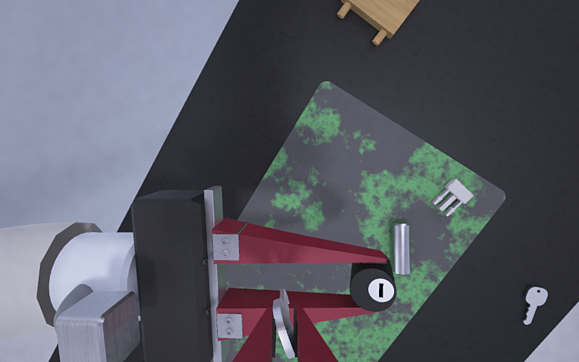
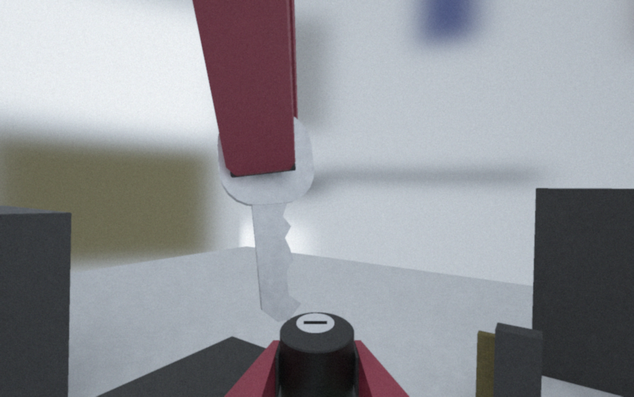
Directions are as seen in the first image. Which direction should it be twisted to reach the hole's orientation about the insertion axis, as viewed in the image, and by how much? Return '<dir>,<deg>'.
clockwise,19
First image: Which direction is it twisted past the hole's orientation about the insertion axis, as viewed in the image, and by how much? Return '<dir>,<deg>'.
counterclockwise,19
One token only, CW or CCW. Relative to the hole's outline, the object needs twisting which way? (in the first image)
CW
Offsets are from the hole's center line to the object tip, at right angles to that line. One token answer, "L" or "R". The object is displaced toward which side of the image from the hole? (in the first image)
L
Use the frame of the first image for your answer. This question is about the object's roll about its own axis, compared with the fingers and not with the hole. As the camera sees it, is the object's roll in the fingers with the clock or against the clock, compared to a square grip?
against the clock
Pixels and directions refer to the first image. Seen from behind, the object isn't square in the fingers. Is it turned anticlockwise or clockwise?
anticlockwise
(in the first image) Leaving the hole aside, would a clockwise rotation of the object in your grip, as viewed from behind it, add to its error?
No
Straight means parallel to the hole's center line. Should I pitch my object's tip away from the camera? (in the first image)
No.
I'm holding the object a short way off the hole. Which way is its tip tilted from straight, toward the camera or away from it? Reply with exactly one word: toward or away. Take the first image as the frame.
away
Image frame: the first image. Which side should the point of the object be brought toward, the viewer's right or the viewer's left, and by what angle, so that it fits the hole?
The viewer's right, 13°
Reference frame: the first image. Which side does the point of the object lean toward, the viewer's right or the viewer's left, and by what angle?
The viewer's left, 13°
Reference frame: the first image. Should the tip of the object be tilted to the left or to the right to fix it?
The tip should be tilted to the right.
